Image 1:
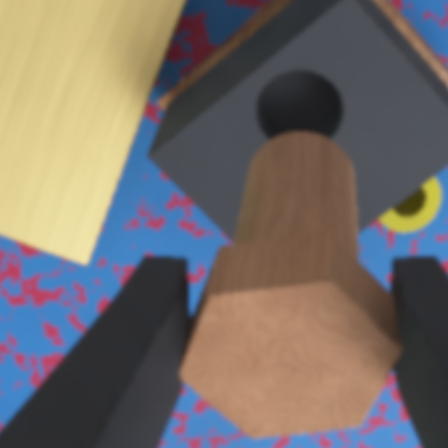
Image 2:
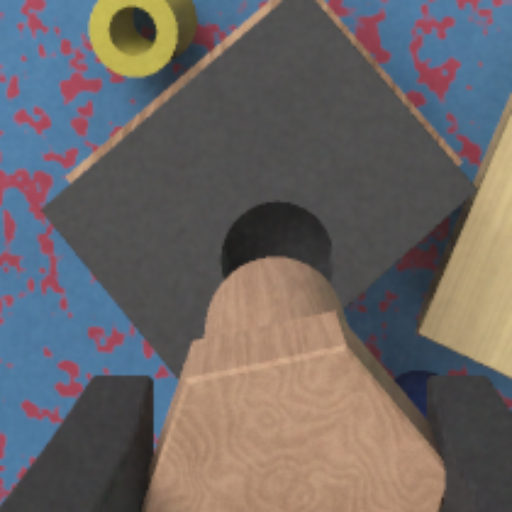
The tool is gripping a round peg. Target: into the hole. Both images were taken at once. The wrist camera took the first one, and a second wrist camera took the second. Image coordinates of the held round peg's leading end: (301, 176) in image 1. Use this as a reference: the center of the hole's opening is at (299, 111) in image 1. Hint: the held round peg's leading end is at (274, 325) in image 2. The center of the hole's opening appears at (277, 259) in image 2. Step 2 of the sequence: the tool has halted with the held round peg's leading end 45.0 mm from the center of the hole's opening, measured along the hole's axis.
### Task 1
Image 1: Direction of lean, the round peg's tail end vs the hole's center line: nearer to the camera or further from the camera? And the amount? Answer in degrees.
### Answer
0°

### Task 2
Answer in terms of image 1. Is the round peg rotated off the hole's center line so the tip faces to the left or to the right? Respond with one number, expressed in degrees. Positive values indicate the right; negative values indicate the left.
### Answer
2

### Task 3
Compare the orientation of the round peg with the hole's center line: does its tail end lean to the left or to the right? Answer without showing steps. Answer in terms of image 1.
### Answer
left

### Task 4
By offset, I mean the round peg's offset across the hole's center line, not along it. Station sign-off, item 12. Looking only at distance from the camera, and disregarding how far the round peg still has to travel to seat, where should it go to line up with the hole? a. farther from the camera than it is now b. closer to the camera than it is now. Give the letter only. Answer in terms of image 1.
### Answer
a
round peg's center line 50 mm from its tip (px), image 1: (292, 296)
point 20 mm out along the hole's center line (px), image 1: (300, 138)
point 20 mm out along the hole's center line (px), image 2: (276, 283)
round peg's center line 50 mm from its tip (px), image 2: (285, 437)
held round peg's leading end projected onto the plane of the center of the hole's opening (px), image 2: (277, 264)
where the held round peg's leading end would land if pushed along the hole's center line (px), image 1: (299, 107)
